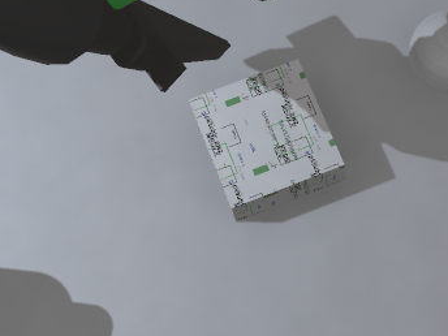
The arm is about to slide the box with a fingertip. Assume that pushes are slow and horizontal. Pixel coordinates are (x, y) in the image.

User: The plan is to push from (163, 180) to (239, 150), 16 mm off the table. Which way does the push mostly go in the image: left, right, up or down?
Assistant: right

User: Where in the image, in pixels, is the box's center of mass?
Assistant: (267, 139)

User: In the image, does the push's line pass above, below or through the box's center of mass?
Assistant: Through it

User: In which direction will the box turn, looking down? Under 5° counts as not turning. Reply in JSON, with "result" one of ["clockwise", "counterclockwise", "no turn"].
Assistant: {"result": "no turn"}
